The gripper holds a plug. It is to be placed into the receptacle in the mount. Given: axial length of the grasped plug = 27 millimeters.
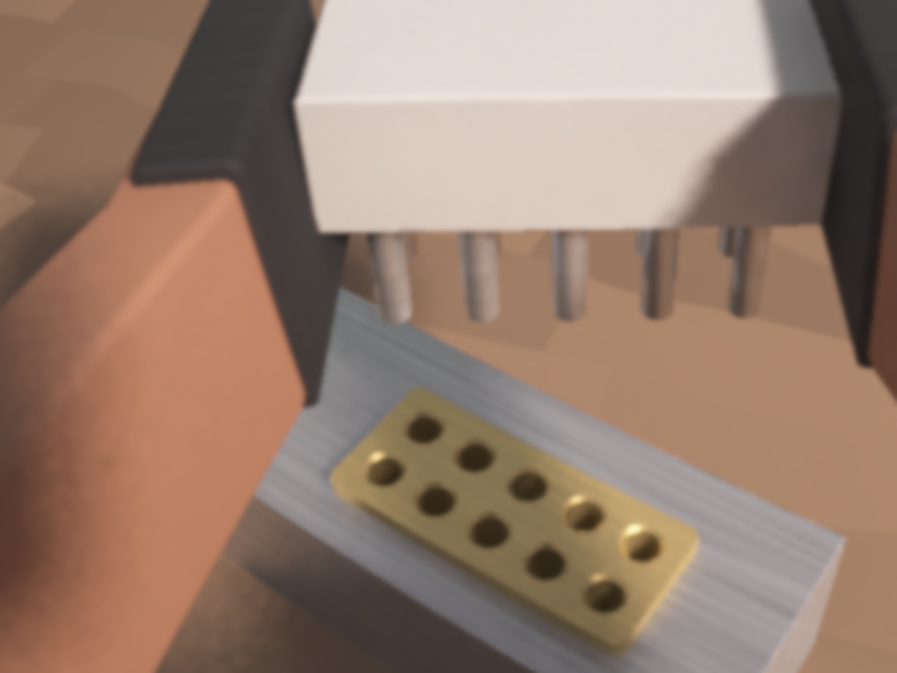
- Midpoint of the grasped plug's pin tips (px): (569, 278)
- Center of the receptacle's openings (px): (509, 507)
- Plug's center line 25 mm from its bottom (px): (568, 57)
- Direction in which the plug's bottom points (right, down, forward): [-0.01, 0.76, 0.65]
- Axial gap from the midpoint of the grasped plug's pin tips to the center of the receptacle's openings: 39.7 mm
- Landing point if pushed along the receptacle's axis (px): (573, 517)
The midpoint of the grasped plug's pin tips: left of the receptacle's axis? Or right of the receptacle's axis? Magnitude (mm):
Right, 7.5 mm
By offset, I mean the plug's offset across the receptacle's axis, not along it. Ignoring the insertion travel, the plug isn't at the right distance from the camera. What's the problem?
It's too close to the camera.
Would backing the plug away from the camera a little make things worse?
No
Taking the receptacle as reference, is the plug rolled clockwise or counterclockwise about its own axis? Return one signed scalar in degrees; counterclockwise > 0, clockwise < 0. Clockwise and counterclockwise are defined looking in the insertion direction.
34.2
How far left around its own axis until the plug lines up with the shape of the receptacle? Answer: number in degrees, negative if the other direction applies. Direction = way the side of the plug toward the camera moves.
34.2
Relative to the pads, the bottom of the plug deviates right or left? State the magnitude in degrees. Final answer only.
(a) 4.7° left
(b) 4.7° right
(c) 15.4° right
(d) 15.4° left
a
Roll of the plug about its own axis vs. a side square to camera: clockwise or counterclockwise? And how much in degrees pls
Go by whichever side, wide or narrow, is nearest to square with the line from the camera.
Counterclockwise, 0.6°
